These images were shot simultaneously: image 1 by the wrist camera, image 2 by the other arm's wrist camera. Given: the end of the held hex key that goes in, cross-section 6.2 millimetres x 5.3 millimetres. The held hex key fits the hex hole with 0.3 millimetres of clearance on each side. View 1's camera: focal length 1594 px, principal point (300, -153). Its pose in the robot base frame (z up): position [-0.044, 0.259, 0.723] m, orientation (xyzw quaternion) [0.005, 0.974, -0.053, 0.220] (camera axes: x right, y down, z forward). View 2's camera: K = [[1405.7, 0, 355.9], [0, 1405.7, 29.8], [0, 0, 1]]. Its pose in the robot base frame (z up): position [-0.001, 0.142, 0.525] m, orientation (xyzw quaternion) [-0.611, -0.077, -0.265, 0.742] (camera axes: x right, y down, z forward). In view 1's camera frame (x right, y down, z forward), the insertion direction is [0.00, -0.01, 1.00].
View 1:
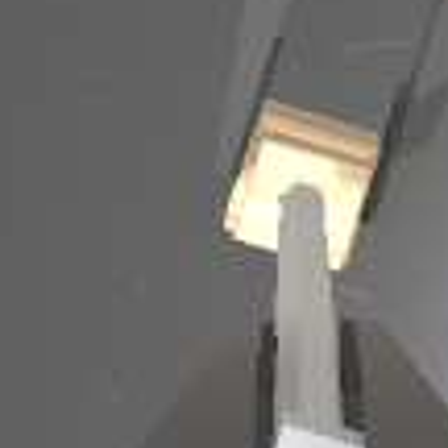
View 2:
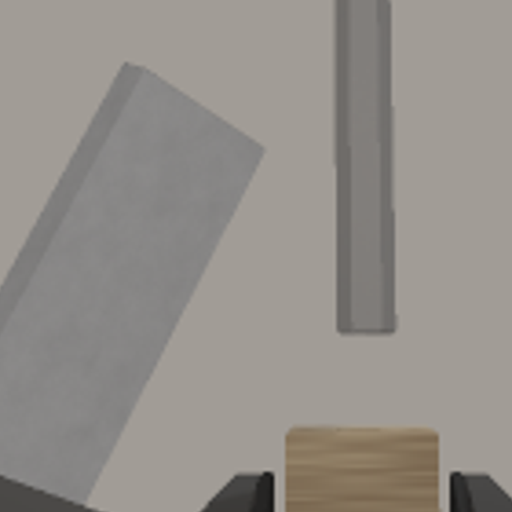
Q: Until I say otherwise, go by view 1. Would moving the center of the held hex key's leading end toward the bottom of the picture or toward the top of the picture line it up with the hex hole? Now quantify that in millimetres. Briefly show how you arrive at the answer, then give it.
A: Tip at (302, 207), hex hole at (302, 205)
Gap along the axis ≈ 9.5 mm
Pushed straight in, it lands at (302, 190)
Its miss has a component of 15.0 px toward the top of the picture
Scale that way ≈ 7.37 px/mm
Offset = 15.0 / 7.37 = 2.0 mm
So: 2.0 mm down
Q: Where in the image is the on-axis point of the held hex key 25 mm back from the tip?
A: (303, 258)
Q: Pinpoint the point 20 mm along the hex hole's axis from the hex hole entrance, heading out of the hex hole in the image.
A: (302, 244)
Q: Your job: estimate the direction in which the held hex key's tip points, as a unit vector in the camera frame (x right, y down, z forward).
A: [-0.01, -0.01, 1.00]
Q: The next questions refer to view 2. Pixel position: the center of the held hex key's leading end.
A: (366, 334)
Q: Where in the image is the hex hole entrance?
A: (360, 428)
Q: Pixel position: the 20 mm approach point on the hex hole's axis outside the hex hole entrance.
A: (359, 234)
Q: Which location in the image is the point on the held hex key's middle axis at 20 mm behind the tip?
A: (364, 143)
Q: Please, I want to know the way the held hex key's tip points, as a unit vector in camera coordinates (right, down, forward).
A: [0.01, 0.97, -0.23]
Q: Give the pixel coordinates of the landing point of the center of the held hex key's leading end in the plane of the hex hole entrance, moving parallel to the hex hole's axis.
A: (367, 428)
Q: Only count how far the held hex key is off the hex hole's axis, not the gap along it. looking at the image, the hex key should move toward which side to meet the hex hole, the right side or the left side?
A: the left side
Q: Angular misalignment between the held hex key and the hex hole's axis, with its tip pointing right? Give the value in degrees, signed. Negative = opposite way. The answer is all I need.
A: 0
